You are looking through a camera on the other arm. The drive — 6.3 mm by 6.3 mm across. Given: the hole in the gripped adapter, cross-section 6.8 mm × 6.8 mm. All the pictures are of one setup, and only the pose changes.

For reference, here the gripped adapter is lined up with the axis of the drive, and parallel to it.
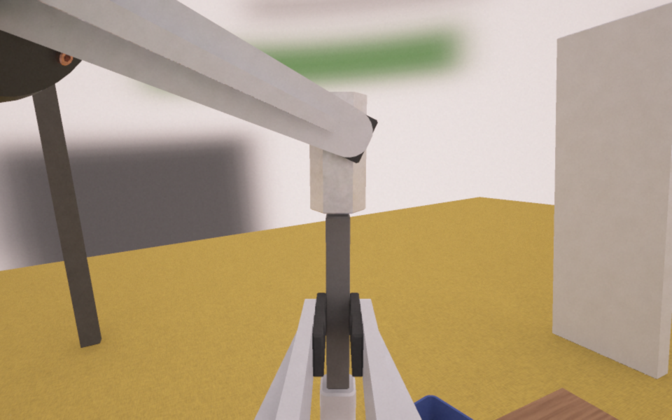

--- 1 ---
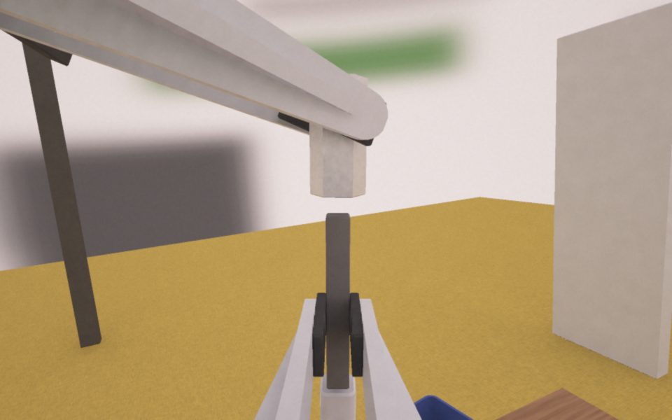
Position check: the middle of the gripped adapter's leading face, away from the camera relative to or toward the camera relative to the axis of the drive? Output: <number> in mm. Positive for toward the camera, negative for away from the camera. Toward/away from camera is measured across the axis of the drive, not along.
0.0

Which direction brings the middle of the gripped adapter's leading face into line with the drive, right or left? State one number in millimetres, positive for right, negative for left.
0.0

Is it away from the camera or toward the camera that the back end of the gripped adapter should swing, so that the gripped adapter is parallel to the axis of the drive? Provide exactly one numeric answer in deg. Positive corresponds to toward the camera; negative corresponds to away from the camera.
0

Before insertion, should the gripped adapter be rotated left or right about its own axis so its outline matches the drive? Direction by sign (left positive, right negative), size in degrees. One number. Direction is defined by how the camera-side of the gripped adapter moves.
0
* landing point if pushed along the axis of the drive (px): (337, 214)
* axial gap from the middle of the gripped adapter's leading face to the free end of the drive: 5.3 mm

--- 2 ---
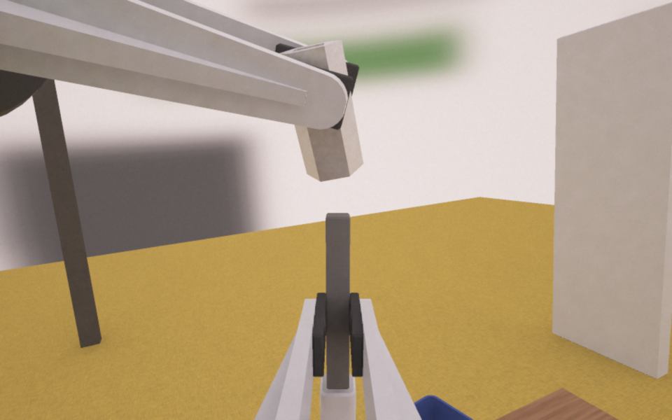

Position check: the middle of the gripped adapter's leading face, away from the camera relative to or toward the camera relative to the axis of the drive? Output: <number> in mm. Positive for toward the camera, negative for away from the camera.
2.4

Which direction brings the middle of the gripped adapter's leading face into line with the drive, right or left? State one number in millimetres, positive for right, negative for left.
0.7

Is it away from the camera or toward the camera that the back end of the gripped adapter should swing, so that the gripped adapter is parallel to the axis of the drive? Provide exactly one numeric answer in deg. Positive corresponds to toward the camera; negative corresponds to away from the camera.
-18

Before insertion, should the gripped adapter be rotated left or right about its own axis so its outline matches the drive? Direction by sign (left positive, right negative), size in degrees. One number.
-2
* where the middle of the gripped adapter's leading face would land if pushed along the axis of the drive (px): (335, 216)
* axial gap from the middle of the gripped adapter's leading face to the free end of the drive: 11.8 mm

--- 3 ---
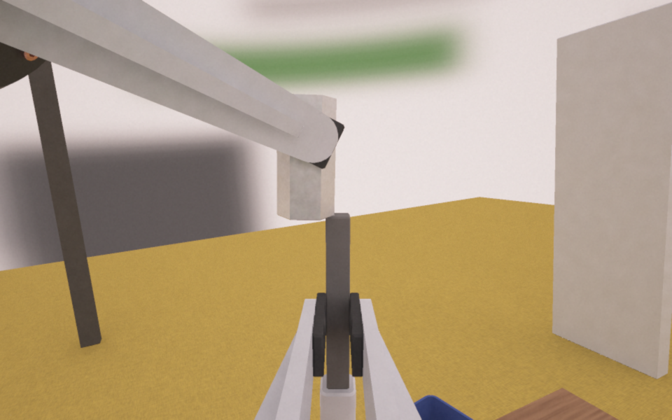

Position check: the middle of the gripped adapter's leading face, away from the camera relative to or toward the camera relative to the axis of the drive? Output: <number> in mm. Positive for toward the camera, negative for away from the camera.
2.9

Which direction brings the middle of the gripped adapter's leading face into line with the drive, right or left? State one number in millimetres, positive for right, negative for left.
8.3

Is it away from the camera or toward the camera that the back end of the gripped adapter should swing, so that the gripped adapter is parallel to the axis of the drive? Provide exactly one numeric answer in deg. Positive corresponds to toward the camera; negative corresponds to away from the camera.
0

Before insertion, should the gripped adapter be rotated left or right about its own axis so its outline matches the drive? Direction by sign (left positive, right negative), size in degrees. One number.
3
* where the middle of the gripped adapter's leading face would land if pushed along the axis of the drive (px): (305, 216)
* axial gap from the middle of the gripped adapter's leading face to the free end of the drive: 0.3 mm

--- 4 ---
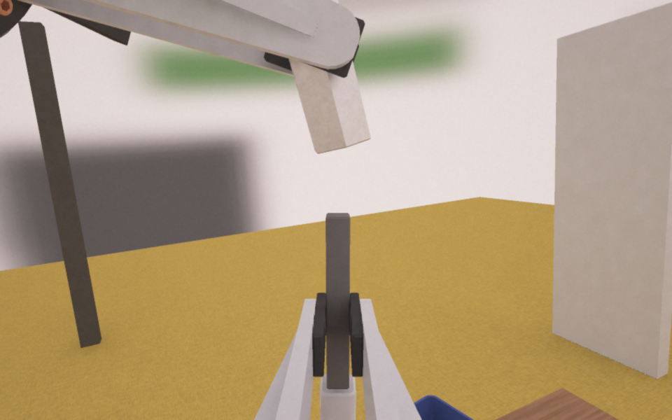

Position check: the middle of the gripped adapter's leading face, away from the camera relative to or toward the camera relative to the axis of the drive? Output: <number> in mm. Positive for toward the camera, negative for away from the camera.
9.2

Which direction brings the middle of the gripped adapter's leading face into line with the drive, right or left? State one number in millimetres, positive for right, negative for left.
-1.0

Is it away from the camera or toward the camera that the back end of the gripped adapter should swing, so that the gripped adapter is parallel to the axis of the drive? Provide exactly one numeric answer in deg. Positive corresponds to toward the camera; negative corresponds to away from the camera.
-5

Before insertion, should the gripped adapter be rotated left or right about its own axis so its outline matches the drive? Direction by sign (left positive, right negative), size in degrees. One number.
-23
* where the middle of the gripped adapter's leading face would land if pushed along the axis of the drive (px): (342, 221)
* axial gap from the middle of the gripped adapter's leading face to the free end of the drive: 17.9 mm

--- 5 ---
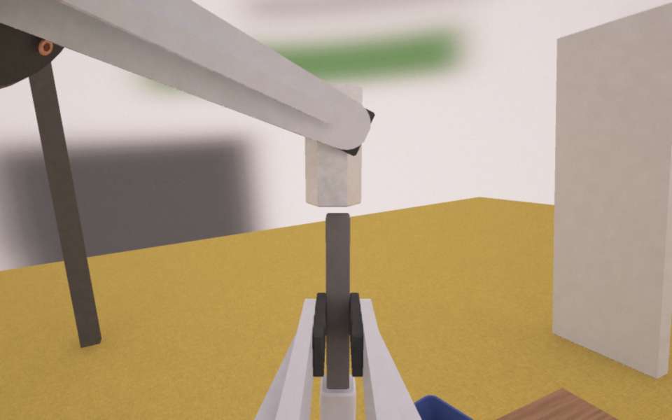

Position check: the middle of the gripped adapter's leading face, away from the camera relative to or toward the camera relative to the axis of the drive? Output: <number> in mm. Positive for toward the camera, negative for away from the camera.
0.1

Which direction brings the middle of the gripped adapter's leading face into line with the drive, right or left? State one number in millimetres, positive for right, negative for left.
1.2

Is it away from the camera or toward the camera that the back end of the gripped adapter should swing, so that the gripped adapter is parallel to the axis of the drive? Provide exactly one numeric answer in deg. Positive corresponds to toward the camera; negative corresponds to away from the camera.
0

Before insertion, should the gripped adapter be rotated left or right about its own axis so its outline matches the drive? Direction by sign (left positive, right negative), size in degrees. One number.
-2
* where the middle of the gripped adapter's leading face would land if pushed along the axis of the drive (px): (333, 214)
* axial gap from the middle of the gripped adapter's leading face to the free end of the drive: 3.0 mm

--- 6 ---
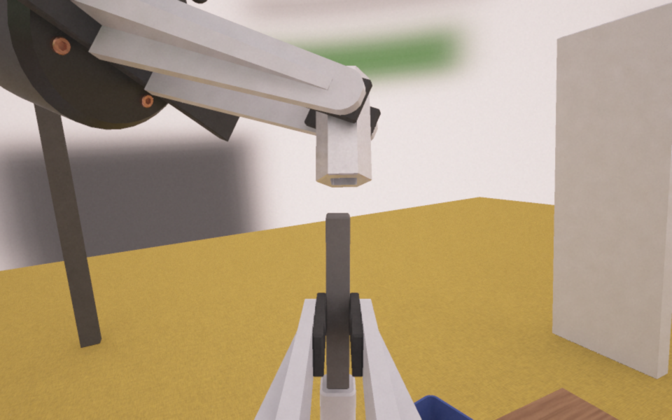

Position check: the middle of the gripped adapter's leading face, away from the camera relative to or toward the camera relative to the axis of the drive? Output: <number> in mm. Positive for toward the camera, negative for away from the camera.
0.2

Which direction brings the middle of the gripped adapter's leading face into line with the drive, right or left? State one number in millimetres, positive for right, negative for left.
-1.5

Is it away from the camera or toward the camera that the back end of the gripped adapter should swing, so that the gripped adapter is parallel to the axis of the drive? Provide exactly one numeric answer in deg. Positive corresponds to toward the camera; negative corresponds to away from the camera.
21

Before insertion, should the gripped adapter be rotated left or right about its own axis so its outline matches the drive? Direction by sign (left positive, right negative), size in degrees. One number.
-3
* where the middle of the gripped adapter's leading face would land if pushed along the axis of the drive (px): (343, 214)
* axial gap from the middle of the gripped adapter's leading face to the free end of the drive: 8.7 mm
